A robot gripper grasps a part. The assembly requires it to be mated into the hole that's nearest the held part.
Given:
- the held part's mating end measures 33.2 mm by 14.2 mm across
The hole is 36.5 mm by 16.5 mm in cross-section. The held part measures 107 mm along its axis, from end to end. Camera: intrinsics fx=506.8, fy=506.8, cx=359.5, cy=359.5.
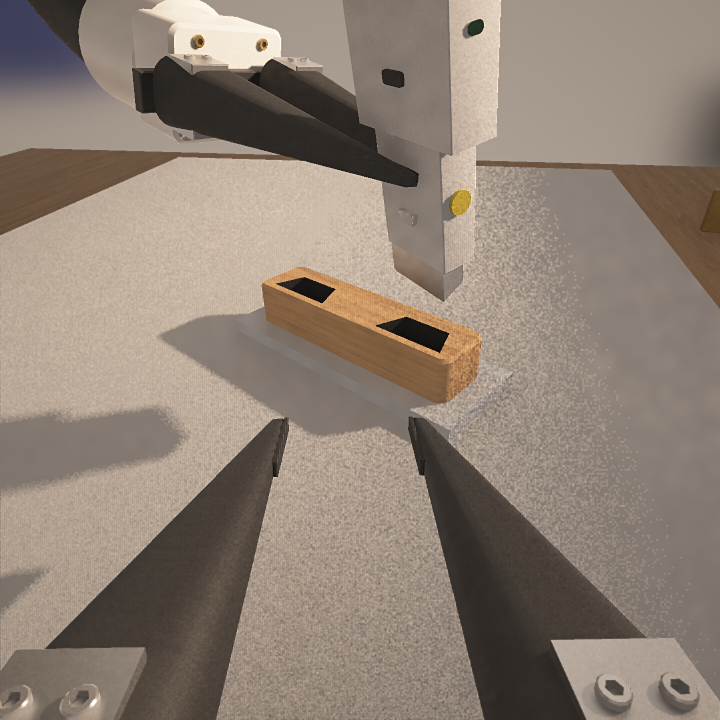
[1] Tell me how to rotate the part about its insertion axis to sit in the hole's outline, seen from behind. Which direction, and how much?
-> Counterclockwise, 15.7 degrees
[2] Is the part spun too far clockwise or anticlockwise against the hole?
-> clockwise
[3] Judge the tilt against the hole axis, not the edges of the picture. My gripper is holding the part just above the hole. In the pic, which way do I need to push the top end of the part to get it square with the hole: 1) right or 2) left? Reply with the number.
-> 1
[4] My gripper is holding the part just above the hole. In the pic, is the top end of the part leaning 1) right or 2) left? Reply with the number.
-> 2
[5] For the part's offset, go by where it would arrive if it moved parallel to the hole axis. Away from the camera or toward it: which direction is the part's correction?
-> Away from the camera.
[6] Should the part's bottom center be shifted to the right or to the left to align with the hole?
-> Left
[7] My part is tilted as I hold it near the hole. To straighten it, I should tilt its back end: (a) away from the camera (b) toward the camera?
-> a
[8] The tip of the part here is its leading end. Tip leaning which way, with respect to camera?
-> Away from the camera.
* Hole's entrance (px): [416, 331]
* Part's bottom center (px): [431, 279]
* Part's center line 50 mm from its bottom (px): [424, 160]
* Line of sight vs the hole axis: 59.6 deg
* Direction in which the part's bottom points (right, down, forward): [0.15, 0.73, 0.67]
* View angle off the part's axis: 55.9 deg
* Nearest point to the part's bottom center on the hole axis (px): [419, 275]
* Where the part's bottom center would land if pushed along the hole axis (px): [427, 336]
